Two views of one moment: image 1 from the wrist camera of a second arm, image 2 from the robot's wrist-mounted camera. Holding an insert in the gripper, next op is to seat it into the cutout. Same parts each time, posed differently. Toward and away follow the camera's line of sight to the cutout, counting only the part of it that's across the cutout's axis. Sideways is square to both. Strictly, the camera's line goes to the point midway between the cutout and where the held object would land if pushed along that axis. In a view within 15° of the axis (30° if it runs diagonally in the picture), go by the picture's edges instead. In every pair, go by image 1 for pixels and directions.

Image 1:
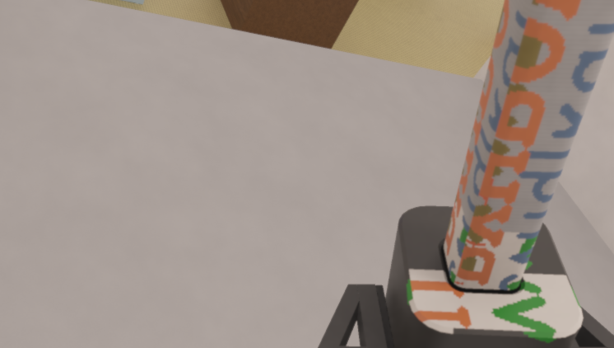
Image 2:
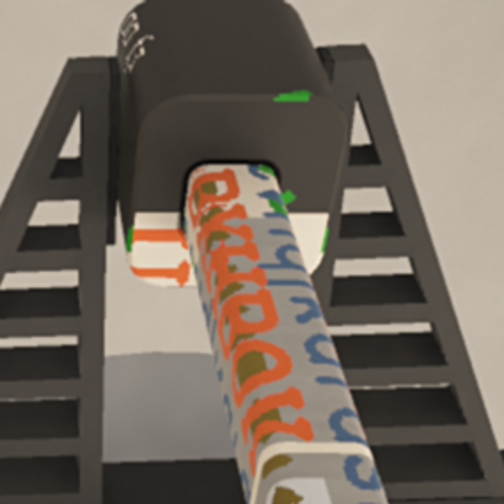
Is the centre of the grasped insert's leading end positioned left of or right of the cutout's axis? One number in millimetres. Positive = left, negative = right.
0

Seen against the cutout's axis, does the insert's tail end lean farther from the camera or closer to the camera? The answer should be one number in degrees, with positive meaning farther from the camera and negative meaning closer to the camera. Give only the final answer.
0

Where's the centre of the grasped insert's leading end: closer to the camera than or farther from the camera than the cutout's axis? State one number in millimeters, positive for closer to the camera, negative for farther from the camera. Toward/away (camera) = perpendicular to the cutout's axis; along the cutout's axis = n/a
0
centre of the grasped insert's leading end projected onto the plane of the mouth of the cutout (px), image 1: (480, 264)
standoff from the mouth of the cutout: 0 mm

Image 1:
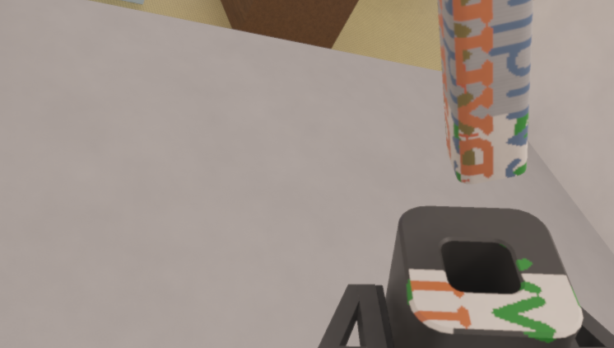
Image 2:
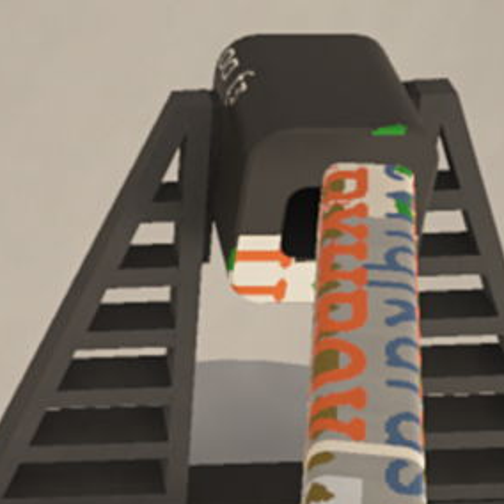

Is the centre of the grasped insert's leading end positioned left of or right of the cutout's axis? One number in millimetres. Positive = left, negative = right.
3

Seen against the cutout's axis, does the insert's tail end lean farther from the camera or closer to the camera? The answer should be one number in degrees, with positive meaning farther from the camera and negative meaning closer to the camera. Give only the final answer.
-6

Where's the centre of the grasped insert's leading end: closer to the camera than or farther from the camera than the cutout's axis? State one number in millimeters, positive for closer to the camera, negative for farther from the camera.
-9
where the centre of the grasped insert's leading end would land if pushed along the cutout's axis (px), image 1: (469, 217)
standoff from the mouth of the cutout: 11 mm

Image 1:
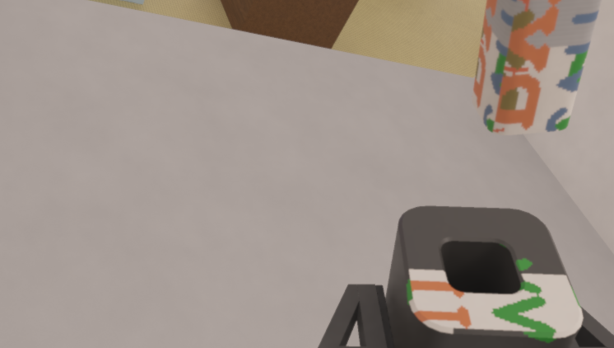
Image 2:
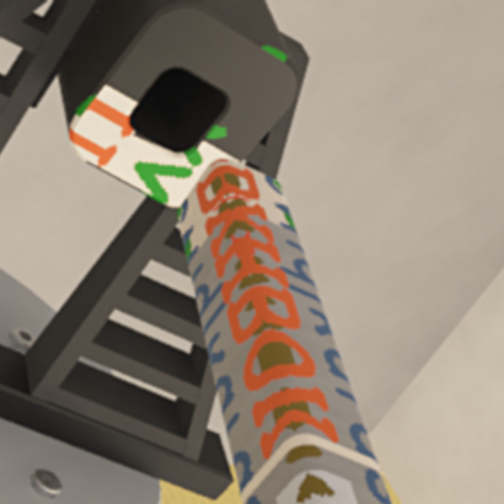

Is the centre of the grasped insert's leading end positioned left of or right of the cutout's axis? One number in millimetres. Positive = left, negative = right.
1

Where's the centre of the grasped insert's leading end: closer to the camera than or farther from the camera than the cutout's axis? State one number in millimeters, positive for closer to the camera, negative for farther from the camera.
-3
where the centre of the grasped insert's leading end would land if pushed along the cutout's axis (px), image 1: (477, 249)
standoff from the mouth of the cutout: 23 mm

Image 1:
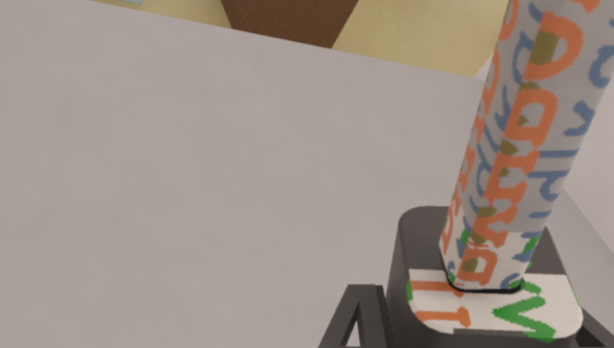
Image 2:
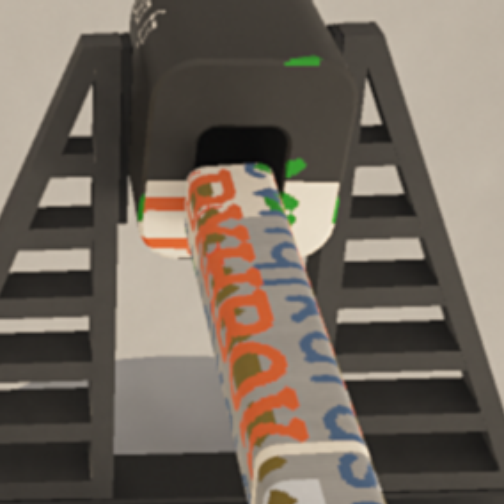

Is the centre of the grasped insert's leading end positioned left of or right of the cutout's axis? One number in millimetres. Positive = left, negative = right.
0

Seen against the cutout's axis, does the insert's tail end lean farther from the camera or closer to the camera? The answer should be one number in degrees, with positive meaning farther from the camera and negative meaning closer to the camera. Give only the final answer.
-2

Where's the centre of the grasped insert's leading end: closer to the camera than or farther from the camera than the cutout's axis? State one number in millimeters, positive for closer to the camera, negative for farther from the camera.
3
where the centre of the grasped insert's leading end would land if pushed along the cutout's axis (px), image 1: (473, 277)
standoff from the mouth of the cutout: 3 mm

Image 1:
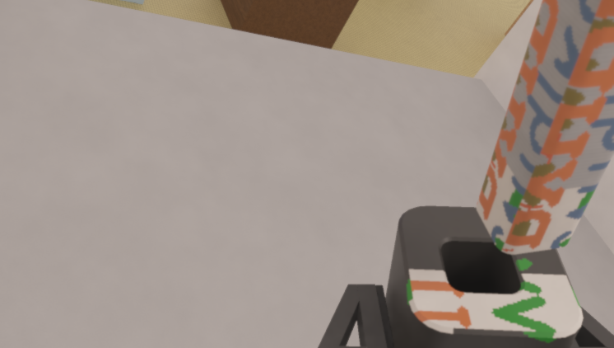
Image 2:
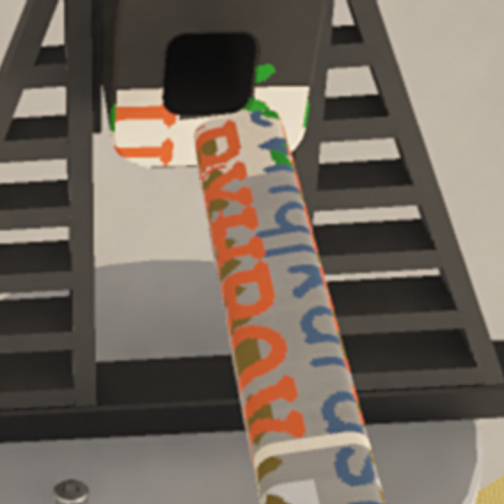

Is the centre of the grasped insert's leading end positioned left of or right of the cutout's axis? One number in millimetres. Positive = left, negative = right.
-3

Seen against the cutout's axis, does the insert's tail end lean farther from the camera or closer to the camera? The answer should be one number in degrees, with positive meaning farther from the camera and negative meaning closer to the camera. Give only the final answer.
-5

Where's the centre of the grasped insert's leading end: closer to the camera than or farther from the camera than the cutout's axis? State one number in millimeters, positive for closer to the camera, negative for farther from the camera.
2
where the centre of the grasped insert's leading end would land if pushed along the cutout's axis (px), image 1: (500, 281)
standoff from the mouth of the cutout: 11 mm
